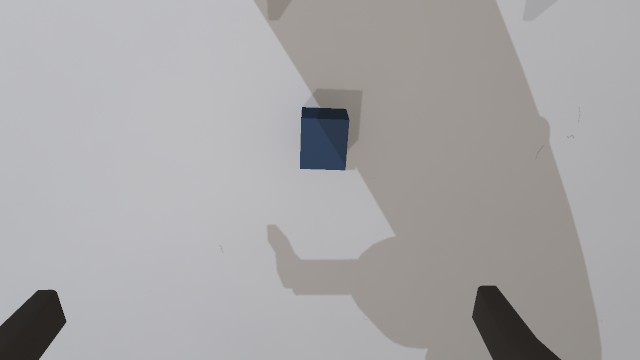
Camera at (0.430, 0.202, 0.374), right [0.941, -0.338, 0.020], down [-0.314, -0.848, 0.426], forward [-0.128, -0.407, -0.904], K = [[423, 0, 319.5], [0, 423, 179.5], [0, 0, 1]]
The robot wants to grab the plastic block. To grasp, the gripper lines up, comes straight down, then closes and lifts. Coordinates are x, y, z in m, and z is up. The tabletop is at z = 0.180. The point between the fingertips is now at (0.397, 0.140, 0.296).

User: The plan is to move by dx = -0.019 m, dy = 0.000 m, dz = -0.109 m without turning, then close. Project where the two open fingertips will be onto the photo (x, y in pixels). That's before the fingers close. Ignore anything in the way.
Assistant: (149, 157) and (355, 157)

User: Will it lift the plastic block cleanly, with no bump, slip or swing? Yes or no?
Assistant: No
